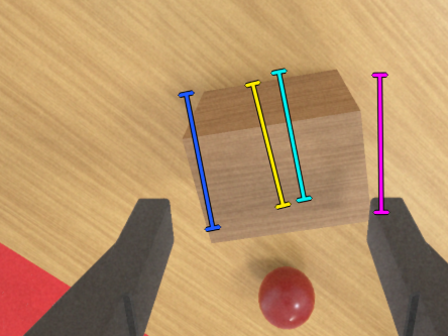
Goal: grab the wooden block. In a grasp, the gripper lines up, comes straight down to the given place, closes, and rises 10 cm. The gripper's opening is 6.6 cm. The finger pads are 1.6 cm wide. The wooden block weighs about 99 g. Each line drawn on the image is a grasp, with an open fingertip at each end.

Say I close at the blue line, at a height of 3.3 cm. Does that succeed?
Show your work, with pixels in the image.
Open fingertips: (186, 93) and (212, 228)
Way in: clear.
The fingers overlap it by 2.0 cm from their tips.
Width at the pads: 4.7 cm
Once gripped, the pads press on it head-on.
Weight: about 99 g
Center of mass: (279, 149), 3.1 cm horizontally from the middle of where it's gripped
The pads can hold that.
Answer: Yes
